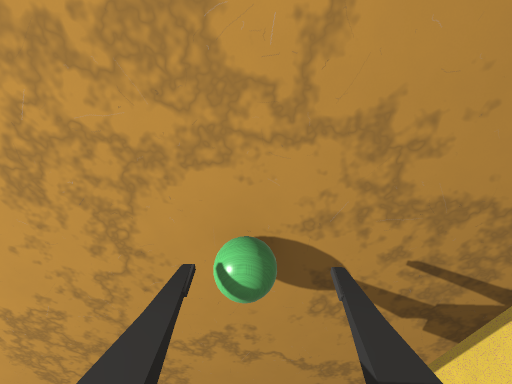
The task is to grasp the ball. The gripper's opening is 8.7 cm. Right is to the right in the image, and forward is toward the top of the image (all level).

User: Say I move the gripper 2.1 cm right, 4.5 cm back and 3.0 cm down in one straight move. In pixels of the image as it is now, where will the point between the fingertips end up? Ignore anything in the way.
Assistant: (287, 279)

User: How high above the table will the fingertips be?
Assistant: 1.2 cm

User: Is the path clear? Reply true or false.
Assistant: false

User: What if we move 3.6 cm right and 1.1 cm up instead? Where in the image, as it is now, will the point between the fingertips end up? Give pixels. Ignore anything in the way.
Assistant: (322, 283)
